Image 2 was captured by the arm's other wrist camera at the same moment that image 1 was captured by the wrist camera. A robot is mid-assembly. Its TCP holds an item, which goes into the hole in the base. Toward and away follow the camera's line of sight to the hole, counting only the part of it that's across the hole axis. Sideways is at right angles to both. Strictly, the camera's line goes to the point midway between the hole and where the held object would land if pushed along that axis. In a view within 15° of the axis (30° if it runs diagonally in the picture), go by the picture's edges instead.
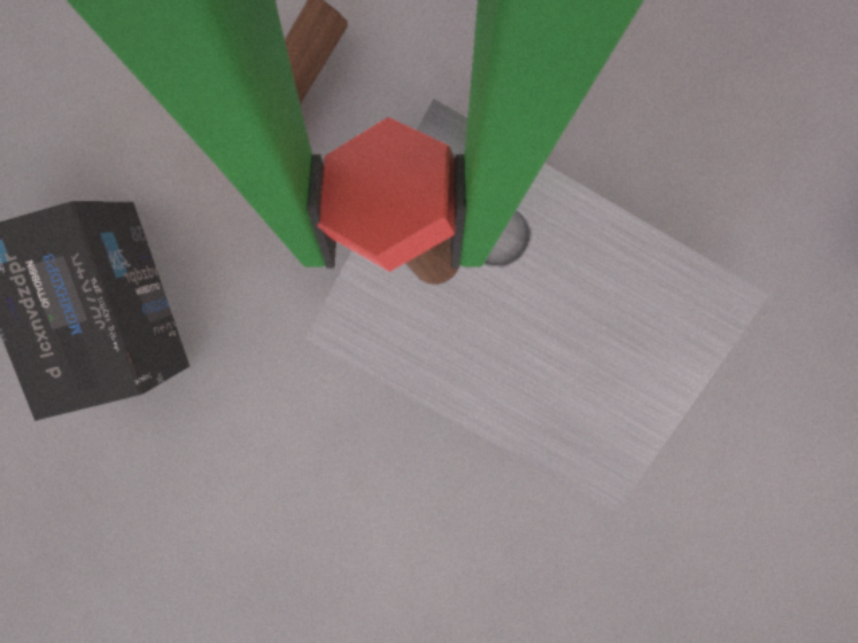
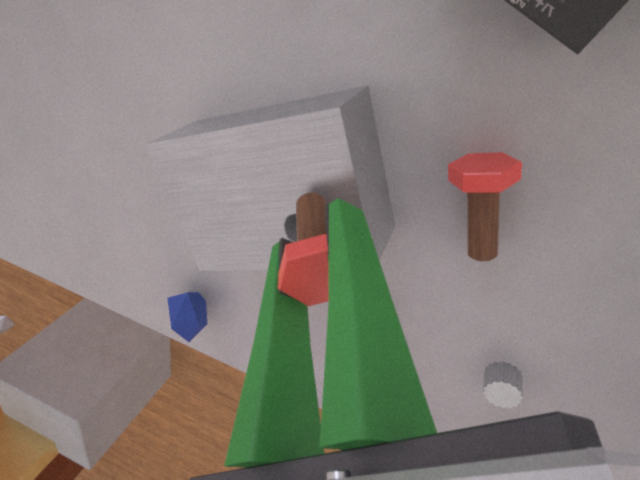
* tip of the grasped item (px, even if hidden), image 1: [436, 260]
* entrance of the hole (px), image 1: [499, 235]
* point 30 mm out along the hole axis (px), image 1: [510, 243]
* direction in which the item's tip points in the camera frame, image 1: [0.25, 0.22, 0.94]
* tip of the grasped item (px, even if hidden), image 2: [311, 204]
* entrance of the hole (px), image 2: [299, 230]
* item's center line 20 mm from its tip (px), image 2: [314, 238]
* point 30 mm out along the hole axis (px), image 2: [265, 270]
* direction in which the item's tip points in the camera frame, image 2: [-0.06, -0.64, 0.77]
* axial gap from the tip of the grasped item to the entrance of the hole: 2.7 mm
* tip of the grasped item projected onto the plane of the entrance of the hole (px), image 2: [313, 201]
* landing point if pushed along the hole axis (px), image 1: [437, 259]
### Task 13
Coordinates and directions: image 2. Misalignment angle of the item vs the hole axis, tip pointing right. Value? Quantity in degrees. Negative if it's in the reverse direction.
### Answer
-25
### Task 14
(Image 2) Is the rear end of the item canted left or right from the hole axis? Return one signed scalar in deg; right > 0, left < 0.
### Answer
25
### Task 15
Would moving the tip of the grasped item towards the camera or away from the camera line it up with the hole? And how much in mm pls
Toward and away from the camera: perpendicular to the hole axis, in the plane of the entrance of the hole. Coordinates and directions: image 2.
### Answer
away, 15.1 mm
